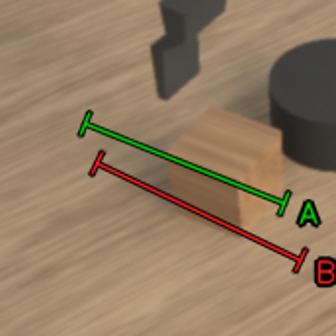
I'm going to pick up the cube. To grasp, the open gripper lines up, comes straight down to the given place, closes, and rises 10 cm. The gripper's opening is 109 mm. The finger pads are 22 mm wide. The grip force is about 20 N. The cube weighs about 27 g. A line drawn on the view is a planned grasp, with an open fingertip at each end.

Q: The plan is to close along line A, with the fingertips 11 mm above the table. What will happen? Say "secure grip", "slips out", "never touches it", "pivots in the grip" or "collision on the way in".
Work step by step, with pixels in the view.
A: Open fingertips: (85, 123) and (284, 203)
Way in: clear.
The fingers overlap it by 25 mm from their tips.
Width at the pads: 35 mm
Once gripped, the pads press on it head-on.
Weight: about 27 g
Center of mass: (226, 172), 2 mm horizontally from the middle of where it's gripped
The pads can hold that.
Answer: secure grip
